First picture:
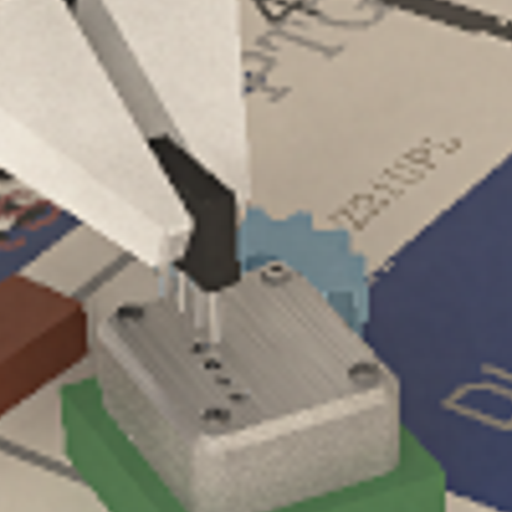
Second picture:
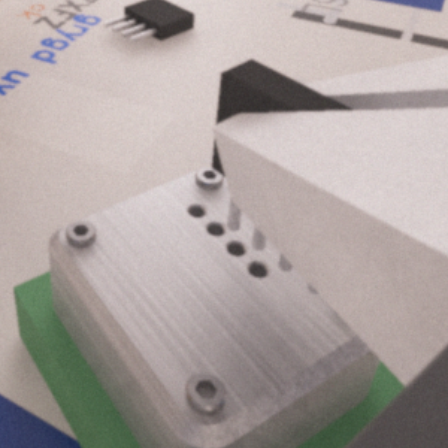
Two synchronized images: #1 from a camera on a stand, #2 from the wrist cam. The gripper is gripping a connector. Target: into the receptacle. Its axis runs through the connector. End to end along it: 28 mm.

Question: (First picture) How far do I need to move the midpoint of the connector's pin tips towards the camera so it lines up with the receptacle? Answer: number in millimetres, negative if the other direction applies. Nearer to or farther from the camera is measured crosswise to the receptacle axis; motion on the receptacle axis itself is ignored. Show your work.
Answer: The first picture: tip at [191, 316], receptacle at [219, 370]
The second picture: tip at [271, 255], receptacle at [225, 238]
Let g be the gap along the axis, d the offset away from the first picture's camera, and s the offset to the right in the first picture
s ≈ -4.0 mm
In the first picture it looks 8.9 mm out along the axis: 0.82 g + 0.57 d = 8.9
In the second picture it looks -1.3 mm out along the axis: 0.71 g - 0.66 d - 0.26 s = -1.3
Solving: g = 4.8 mm, d = 8.7 mm
Answer: 8.7
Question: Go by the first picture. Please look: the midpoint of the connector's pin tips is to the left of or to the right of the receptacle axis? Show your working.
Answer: Tip at [191, 316], receptacle at [219, 370]
Gap along the axis ≈ 4.8 mm
Pushed straight in, it lands at [193, 341]
Its miss has a component of 24.3 px to the left
Scale that way ≈ 6.14 px/mm
Offset = 24.3 / 6.14 = 4.0 mm
Answer: Left
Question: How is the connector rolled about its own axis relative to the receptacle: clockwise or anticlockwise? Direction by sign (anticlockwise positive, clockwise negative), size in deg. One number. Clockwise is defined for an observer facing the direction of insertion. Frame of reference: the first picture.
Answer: 6
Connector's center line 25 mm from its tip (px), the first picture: [184, 184]
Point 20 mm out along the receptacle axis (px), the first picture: [214, 266]
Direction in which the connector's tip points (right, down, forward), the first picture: [0.00, 0.73, 0.69]
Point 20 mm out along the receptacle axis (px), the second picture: [238, 140]
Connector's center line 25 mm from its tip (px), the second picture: [297, 117]
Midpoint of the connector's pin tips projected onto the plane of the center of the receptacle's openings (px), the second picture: [267, 278]
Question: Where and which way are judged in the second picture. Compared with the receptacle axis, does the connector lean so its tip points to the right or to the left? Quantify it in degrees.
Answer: 0°
